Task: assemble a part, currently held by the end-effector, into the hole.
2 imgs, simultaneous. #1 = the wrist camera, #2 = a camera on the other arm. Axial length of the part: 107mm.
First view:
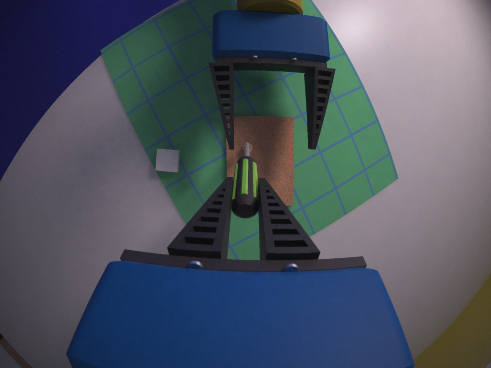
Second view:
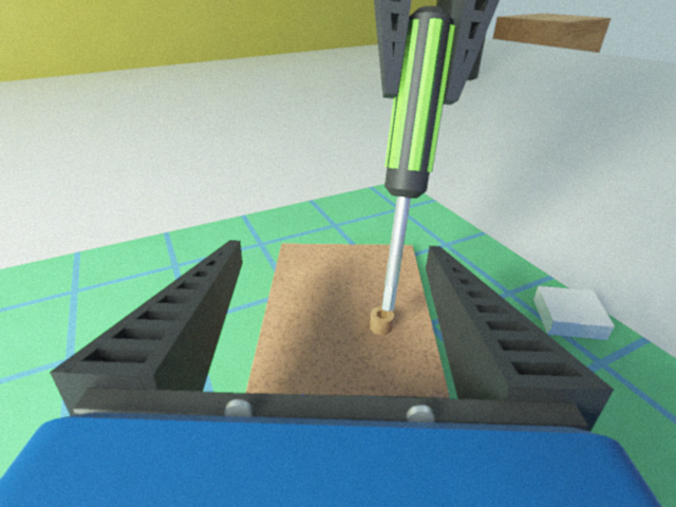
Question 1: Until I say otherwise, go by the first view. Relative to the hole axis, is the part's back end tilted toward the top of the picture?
No

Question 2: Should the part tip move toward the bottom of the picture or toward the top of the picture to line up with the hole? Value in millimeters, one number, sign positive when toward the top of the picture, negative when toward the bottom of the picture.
-4

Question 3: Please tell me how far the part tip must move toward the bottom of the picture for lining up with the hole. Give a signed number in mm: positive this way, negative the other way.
4

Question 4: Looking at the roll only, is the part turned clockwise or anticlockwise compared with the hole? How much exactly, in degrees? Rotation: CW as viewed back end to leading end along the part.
Can't tell exactly from this view: somewhere between 6° clockwise and 23° anticlockwise. A closer look or another angle would help.

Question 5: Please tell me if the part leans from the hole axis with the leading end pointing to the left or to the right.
Right

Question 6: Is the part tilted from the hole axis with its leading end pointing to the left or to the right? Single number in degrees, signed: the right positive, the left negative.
6
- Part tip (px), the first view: (246,144)
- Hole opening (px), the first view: (247,147)
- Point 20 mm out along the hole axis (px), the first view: (250,147)
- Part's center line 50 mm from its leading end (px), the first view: (246,166)
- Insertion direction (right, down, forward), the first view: [-0.08, -0.15, 0.99]
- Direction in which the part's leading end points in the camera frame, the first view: [0.02, -0.51, 0.86]
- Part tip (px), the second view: (387,309)
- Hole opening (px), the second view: (382,314)
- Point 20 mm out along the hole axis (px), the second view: (385,276)
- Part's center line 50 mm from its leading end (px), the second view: (406,182)
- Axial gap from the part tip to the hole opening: 6 mm
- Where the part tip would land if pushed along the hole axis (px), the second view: (386,320)
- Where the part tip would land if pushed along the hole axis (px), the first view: (246,144)

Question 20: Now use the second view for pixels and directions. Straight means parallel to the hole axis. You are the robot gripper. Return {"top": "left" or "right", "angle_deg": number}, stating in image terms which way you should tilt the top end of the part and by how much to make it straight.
{"top": "left", "angle_deg": 3}

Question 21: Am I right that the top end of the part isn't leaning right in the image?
No

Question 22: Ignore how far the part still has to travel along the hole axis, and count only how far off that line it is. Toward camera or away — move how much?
3 mm away from the camera.

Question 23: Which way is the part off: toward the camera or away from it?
Toward the camera, 3 mm.
